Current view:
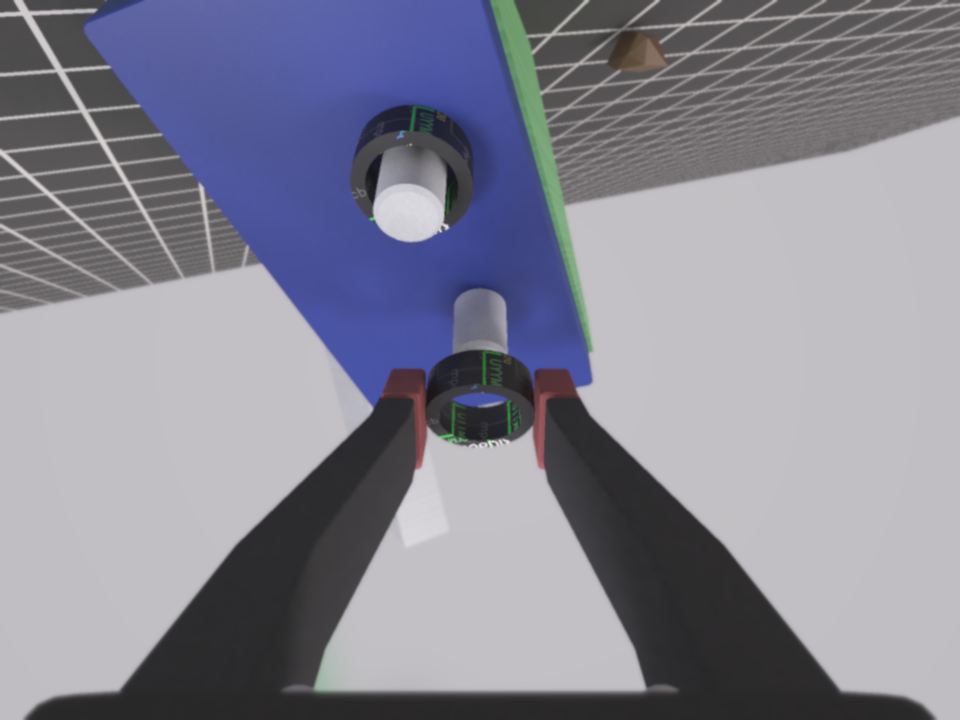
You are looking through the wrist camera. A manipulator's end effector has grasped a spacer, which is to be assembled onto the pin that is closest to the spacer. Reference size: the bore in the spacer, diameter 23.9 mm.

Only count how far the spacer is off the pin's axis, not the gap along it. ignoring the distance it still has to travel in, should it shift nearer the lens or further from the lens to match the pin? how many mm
further from the lens, 2 mm
